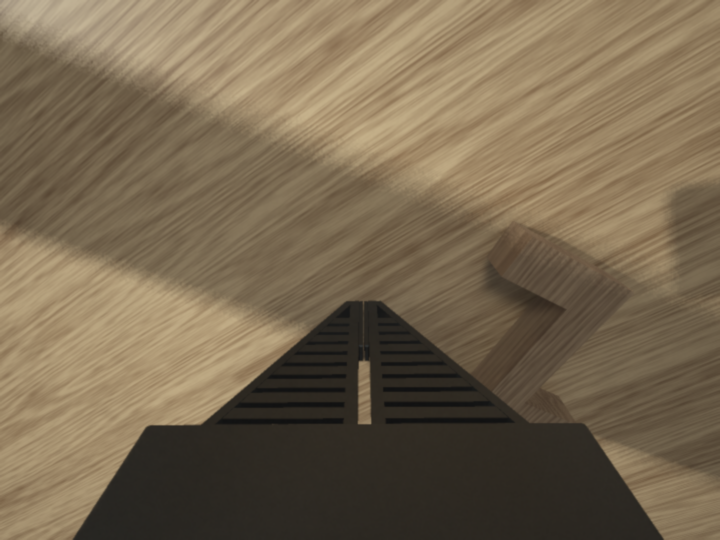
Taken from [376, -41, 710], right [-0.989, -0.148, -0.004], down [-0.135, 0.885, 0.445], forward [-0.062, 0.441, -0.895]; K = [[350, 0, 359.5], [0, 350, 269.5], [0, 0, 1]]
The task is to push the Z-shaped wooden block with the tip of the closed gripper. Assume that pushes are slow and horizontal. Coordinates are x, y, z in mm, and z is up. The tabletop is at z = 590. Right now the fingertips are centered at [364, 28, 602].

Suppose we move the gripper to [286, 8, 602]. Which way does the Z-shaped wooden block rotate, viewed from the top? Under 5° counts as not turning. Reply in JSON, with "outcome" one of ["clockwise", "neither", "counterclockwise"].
{"outcome": "clockwise"}

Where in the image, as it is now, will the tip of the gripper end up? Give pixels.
[590, 289]

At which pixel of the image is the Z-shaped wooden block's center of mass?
[534, 346]
